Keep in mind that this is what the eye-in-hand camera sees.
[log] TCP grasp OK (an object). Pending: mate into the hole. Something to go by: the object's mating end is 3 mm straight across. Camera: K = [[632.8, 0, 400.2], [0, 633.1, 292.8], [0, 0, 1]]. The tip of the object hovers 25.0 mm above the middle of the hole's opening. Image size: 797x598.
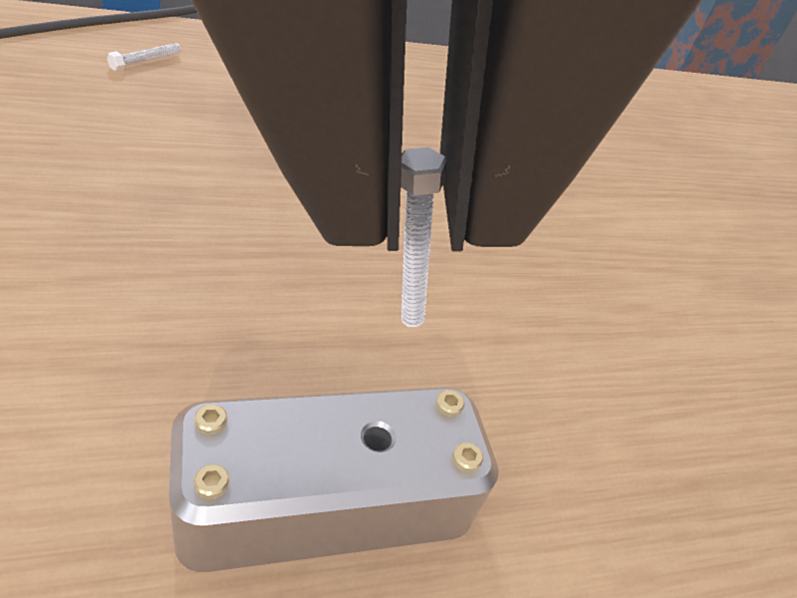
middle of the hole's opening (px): (378, 436)
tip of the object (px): (412, 319)
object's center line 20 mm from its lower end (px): (420, 186)
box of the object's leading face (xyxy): [401, 311, 424, 327]
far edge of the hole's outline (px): (381, 425)
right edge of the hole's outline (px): (392, 440)
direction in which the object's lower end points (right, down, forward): [-0.03, 0.72, 0.69]
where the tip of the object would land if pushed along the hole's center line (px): (378, 432)
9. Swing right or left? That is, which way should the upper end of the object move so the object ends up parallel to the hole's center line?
right
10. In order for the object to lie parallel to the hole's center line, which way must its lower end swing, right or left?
left
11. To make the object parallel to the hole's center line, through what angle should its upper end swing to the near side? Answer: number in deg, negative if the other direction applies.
-3
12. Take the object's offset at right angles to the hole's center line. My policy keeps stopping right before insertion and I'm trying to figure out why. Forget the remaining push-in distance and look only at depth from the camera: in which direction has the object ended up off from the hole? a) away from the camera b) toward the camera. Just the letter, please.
a
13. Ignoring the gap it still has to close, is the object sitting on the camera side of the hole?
No
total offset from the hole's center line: 1 mm
